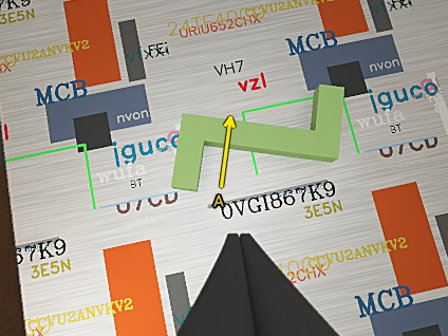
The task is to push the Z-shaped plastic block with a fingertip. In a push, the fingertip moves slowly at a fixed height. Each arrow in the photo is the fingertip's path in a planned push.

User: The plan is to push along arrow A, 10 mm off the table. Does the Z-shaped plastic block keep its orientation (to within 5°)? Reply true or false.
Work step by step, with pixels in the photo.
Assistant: The push goes from [221, 186] to [230, 117].
In the photo, it goes mostly up.
The center of mass is at [258, 138].
The push's line passes left of the center of mass.
Pushing up, left of the center of mass, turns it clockwise.
Answer: false
